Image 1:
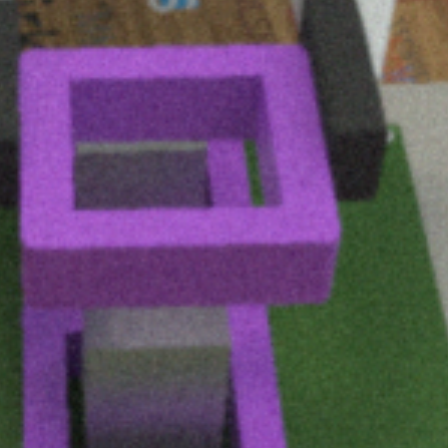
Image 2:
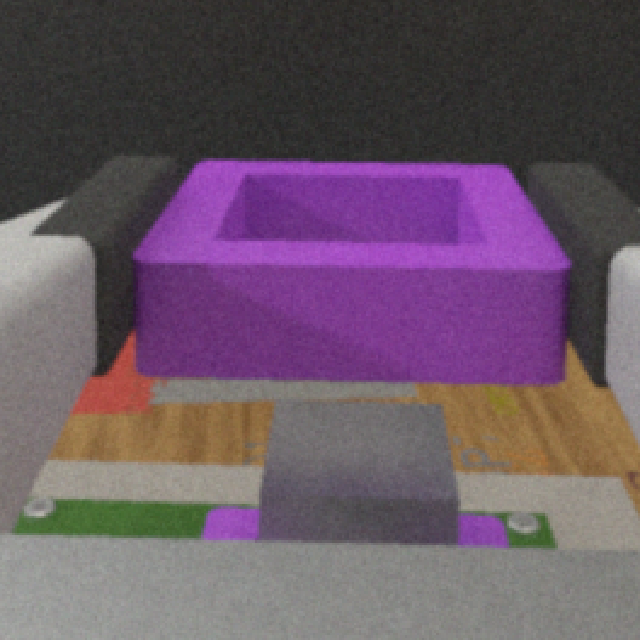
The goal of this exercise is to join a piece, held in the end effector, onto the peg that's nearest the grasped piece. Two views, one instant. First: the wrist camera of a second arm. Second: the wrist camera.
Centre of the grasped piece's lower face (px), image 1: [168, 204]
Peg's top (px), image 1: [154, 295]
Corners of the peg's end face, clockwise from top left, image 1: [81, 248], [219, 244], [231, 345], [86, 349]
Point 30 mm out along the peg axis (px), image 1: [160, 162]
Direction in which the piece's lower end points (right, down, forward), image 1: [0.00, 0.58, 0.81]
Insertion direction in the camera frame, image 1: [0.01, 0.58, 0.81]
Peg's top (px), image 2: [358, 445]
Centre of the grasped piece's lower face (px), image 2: [350, 300]
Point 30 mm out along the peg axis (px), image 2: [363, 234]
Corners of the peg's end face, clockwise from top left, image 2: [275, 399], [441, 403], [460, 500], [259, 494]
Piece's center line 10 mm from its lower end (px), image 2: [351, 229]
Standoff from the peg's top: 21 mm
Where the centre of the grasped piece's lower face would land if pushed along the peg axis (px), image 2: [347, 445]
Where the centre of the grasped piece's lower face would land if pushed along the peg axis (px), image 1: [163, 294]
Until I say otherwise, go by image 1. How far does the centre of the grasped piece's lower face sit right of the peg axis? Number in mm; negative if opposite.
2
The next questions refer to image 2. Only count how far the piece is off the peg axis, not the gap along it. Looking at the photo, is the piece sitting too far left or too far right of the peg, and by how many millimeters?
Too far left, 2 mm
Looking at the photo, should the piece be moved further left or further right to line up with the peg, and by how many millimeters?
Further right, 2 mm
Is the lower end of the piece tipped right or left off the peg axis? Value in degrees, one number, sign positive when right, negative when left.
0
